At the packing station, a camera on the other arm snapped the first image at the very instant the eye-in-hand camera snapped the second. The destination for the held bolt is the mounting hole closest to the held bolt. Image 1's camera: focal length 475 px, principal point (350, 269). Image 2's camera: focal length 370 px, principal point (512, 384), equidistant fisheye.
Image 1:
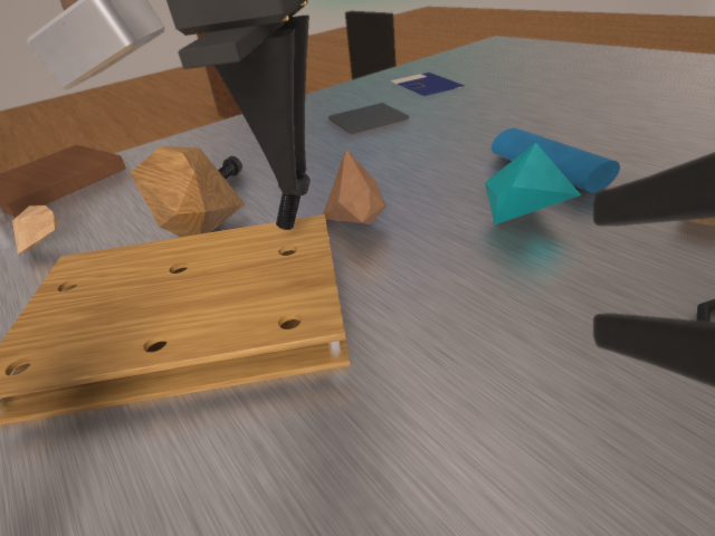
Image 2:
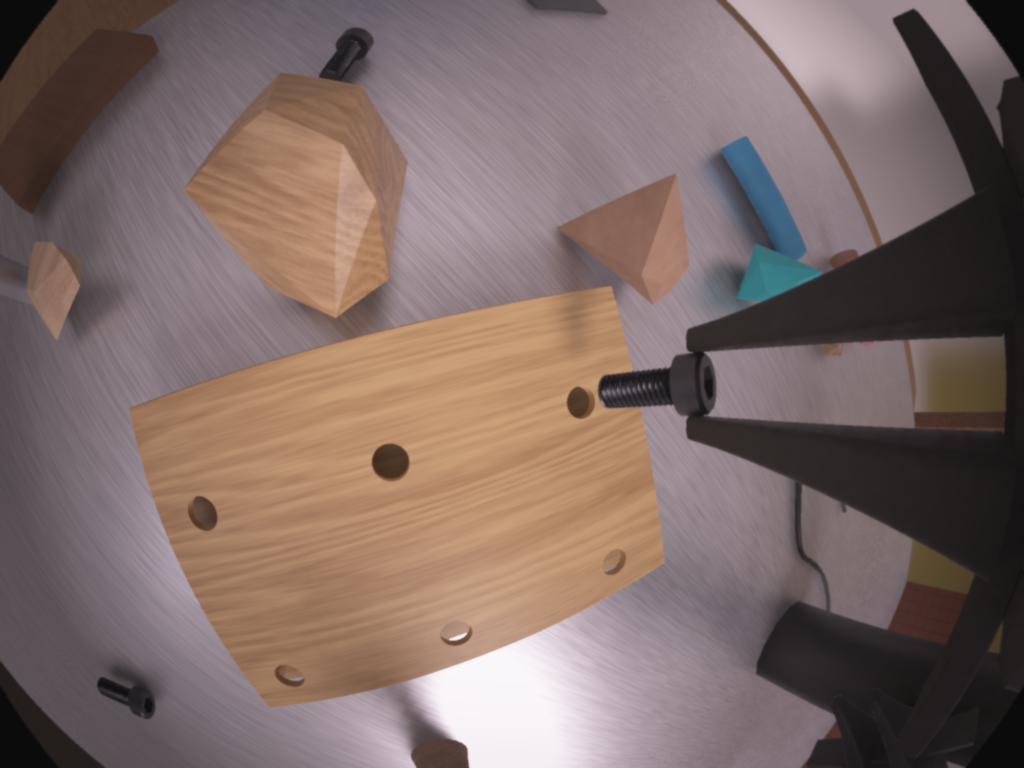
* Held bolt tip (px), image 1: (284, 225)
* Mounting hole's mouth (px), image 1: (287, 250)
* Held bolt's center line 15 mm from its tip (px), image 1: (290, 201)
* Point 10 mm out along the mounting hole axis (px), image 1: (284, 234)
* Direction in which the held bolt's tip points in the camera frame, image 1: [-0.27, 0.79, 0.56]
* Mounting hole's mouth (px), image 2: (581, 402)
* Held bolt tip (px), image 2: (606, 391)
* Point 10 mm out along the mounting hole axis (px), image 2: (598, 402)
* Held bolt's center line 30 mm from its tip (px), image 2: (707, 383)
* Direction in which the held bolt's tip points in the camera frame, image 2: [-0.67, 0.08, 0.74]
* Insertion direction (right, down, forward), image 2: [-0.35, 0.03, 0.94]
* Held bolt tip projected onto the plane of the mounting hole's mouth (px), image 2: (581, 392)
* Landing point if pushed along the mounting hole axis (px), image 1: (289, 247)
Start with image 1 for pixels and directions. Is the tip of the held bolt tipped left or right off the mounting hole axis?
Left
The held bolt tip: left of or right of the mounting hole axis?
Right
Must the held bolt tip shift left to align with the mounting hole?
Yes
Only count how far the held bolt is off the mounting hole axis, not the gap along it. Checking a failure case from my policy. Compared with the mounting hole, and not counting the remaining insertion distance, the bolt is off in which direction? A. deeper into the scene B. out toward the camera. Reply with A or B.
A
